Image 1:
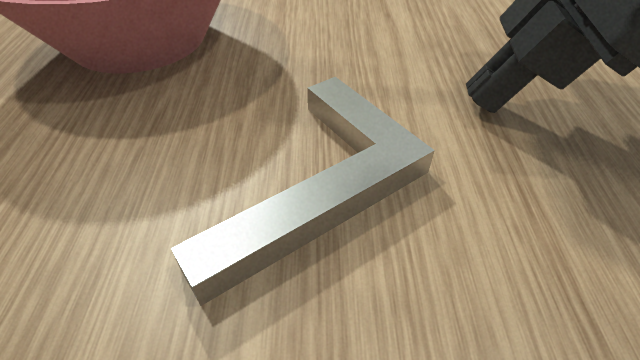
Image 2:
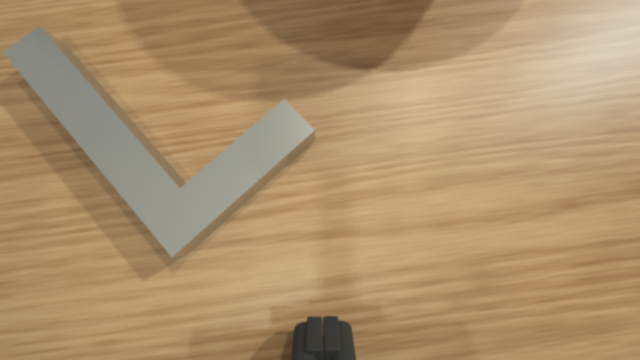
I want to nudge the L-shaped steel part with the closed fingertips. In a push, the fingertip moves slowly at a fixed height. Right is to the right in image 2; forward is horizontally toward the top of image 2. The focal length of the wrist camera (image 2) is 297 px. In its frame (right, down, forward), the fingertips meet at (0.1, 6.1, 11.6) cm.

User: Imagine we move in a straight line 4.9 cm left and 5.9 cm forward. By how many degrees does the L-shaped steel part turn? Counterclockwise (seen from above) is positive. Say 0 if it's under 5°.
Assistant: 0

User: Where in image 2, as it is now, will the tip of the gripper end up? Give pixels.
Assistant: (207, 184)
